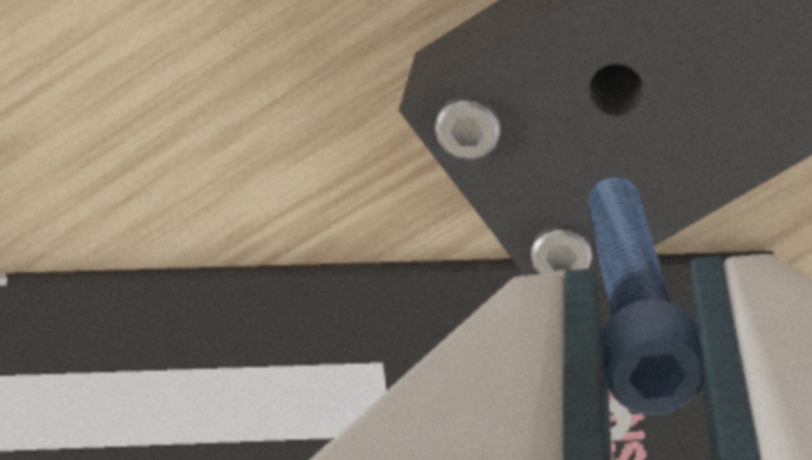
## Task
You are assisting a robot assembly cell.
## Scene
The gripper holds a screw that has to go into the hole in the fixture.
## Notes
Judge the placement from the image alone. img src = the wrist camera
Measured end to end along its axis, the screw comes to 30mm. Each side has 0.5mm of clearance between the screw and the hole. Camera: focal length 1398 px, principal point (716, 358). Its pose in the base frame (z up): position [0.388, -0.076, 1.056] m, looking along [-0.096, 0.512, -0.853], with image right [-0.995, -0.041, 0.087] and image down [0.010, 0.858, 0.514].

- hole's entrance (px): (616, 89)
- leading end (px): (613, 200)
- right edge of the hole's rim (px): (643, 88)
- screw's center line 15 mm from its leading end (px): (633, 279)
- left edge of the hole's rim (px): (589, 91)
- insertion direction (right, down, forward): [-0.09, -0.51, 0.85]
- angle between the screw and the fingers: 4.9 deg
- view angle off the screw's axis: 27.1 deg
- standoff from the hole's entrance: 29 mm
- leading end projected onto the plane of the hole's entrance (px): (607, 90)
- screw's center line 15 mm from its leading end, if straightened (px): (618, 274)
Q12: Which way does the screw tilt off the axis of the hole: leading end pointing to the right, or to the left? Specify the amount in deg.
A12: 4.8 deg left
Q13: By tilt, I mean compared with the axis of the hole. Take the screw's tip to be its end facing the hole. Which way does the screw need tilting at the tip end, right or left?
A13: Right
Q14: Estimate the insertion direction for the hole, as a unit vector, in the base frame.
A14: [0.00, 0.00, -1.00]
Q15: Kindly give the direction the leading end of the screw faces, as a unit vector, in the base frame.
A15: [0.09, -0.03, -1.00]
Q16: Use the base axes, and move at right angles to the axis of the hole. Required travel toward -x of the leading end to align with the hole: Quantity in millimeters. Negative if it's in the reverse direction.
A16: 1
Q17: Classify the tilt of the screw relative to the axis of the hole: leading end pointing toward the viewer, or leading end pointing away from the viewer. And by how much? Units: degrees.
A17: 2.2 deg toward
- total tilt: 5.3 deg
